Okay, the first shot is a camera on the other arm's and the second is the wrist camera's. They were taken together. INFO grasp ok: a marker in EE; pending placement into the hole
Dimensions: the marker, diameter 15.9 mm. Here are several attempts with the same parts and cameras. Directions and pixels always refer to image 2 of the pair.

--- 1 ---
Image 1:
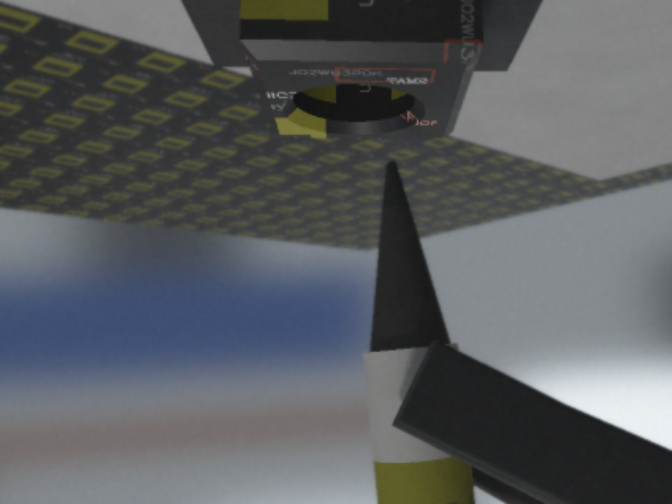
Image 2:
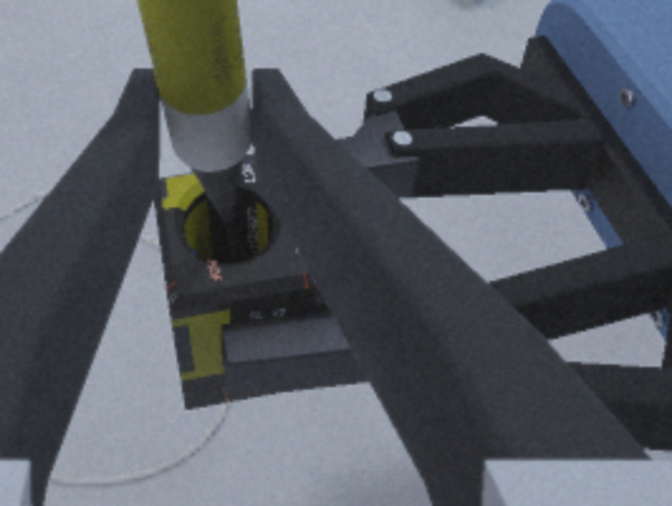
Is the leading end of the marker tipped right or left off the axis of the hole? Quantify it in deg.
right, 3°
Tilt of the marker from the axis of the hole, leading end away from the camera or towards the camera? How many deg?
away, 6°
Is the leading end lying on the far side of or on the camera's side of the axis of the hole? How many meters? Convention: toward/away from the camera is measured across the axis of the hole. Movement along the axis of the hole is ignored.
camera's side, 0.0064 m
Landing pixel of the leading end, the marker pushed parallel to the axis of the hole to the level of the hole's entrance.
[229, 242]

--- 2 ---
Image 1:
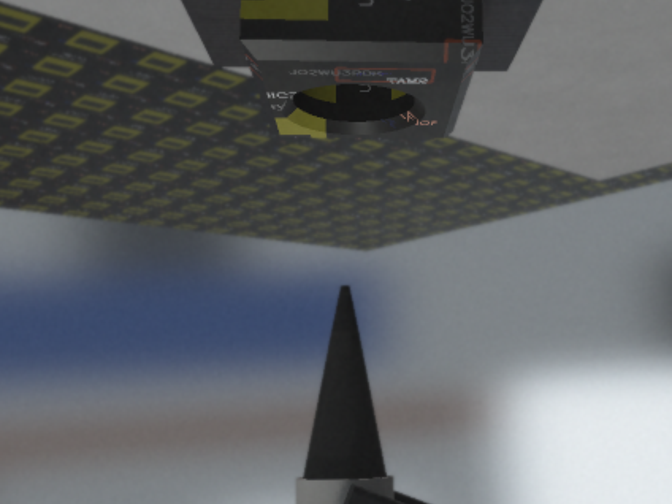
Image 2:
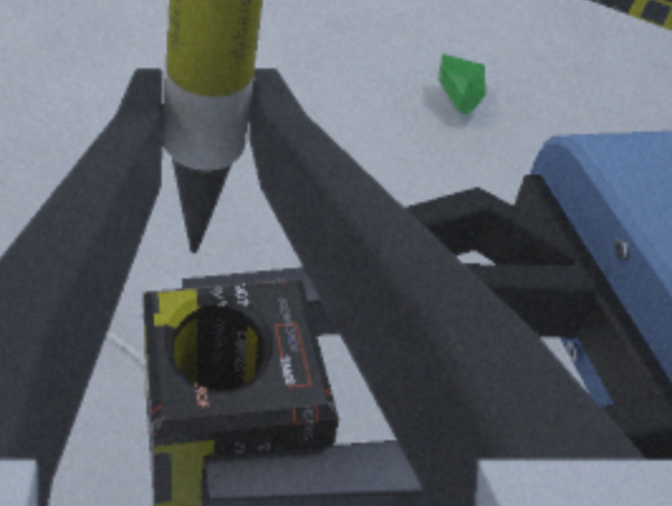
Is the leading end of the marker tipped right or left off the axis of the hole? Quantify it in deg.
left, 3°
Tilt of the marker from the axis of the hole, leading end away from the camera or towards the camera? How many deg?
0°
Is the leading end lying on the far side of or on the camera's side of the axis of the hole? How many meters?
far side, 0.0006 m
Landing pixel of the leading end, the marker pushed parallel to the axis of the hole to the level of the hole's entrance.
[192, 337]

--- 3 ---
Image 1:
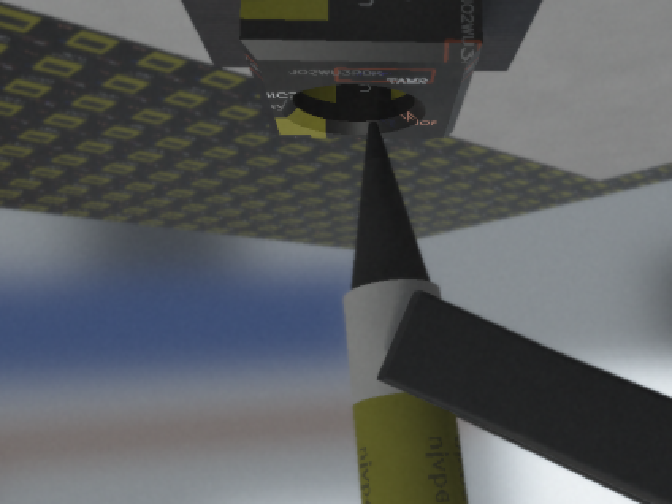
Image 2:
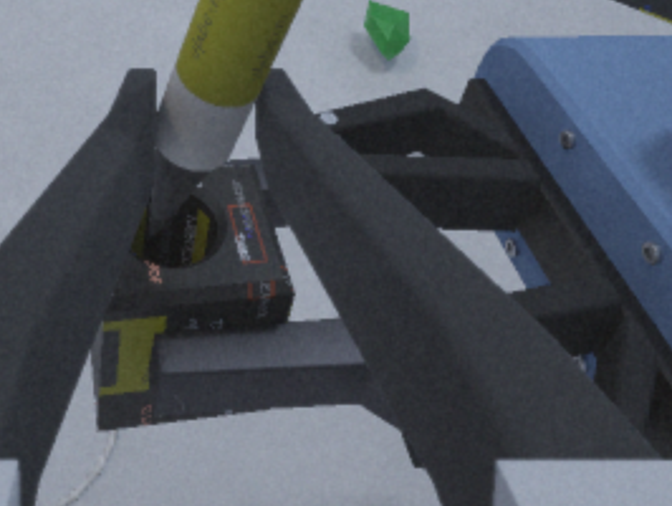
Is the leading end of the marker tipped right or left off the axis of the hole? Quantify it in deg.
left, 11°
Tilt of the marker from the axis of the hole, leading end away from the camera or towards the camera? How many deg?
away, 3°
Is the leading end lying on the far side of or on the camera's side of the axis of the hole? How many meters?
camera's side, 0.0042 m
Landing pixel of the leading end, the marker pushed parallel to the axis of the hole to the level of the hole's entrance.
[152, 234]

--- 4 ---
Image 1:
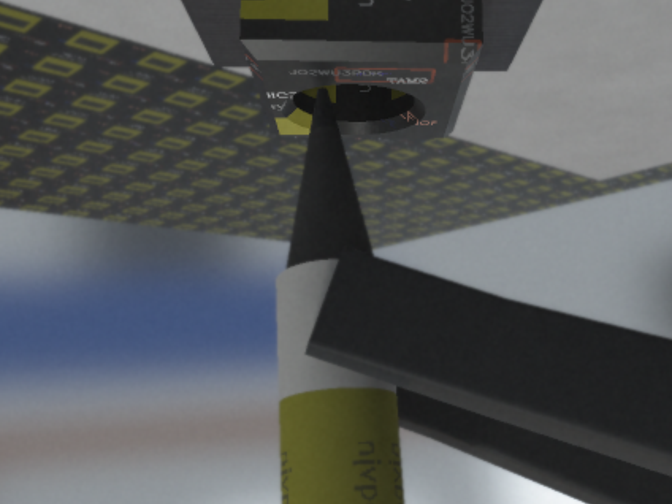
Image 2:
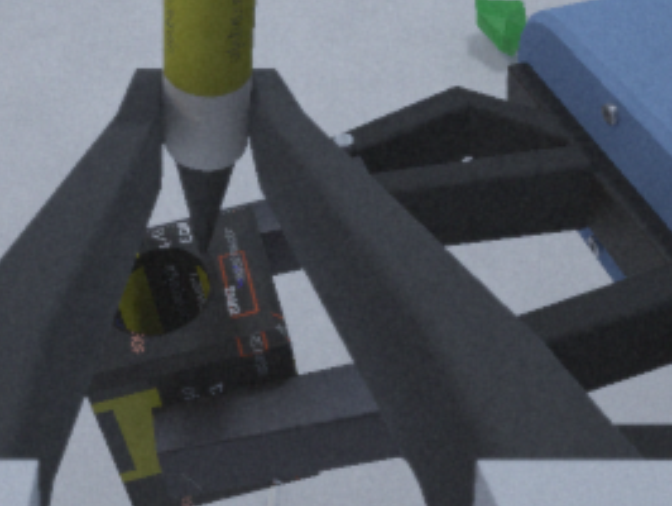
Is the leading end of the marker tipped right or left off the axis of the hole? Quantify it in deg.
left, 11°
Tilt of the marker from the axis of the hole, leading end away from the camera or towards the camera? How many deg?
away, 5°
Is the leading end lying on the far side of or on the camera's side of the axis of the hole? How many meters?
far side, 0.0038 m
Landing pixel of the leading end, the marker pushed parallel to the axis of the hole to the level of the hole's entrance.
[203, 251]

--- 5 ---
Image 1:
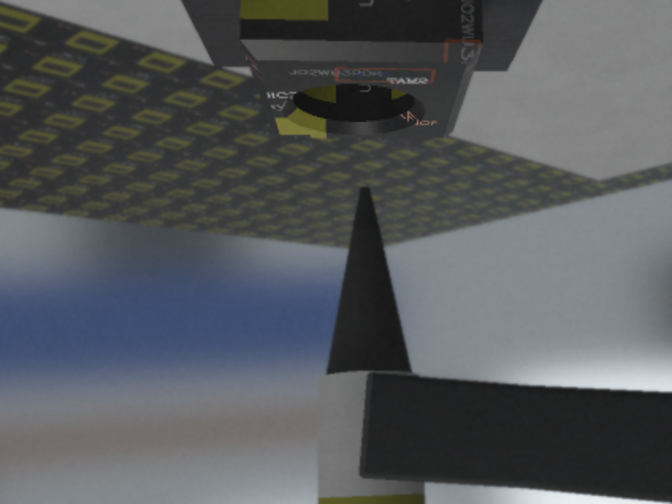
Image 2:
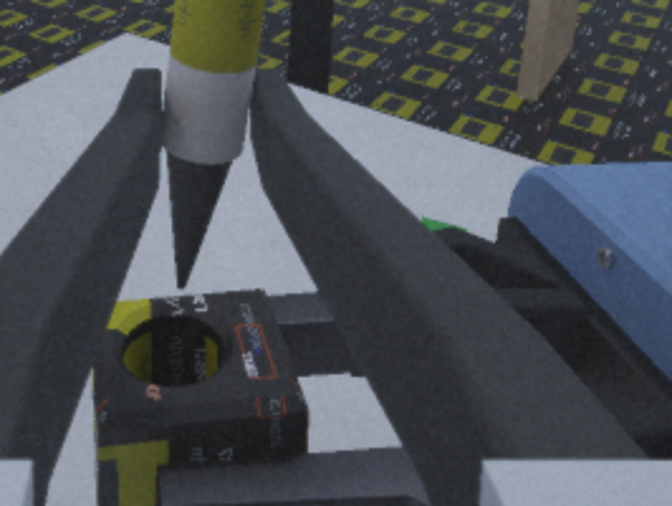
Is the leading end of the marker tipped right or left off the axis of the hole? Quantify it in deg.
left, 7°
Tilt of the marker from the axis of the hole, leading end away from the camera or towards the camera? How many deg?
0°
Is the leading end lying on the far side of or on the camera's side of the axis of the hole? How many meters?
camera's side, 0.0017 m
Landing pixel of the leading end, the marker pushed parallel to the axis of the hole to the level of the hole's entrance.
[181, 347]
